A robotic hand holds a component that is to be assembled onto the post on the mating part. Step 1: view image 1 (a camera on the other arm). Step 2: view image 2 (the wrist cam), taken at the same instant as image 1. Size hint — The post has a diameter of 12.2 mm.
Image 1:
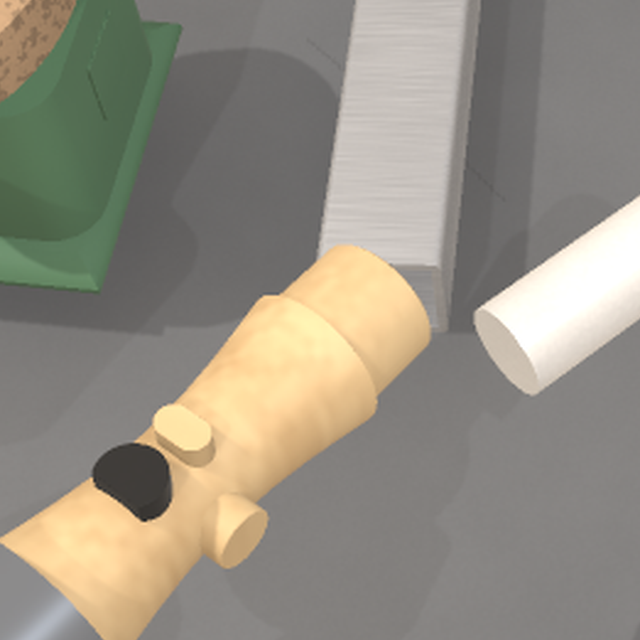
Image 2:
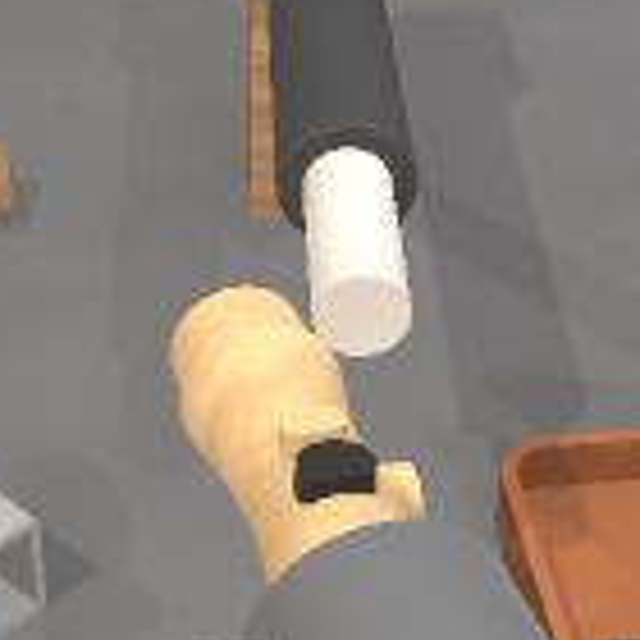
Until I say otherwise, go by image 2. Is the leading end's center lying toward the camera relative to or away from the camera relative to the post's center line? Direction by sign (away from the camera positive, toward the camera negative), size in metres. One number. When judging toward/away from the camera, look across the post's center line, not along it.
-0.002

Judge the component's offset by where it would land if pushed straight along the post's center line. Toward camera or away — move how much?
2 mm away from the camera.

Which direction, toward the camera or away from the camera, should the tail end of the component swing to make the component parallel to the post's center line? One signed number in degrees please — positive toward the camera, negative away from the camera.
-6

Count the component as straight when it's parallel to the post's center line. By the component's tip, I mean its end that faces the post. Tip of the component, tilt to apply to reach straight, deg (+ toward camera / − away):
6°

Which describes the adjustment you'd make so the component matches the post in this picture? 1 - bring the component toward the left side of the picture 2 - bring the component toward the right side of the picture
2

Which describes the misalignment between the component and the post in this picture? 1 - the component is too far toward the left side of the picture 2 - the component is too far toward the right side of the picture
1

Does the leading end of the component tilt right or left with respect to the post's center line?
left

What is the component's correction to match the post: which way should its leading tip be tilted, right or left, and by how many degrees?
Right, 14 degrees
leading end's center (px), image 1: (379, 297)
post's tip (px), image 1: (506, 352)
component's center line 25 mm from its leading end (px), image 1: (235, 433)
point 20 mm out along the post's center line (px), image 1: (370, 449)
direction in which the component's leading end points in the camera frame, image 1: [0.58, -0.62, 0.53]
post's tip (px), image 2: (362, 316)
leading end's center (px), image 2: (237, 346)
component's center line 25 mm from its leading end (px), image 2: (293, 461)
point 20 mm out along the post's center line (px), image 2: (373, 420)
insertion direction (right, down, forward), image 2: [0.00, -0.55, 0.84]
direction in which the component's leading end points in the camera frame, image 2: [-0.24, -0.43, 0.87]
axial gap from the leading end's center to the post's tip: 0.007 m
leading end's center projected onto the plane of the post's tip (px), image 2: (236, 311)
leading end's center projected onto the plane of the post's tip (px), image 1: (426, 266)

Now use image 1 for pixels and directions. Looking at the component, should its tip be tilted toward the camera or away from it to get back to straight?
toward

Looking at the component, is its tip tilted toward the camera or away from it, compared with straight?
away

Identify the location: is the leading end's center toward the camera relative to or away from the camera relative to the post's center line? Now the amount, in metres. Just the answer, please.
0.007 m away

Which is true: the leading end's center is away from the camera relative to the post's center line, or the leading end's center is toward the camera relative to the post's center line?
away
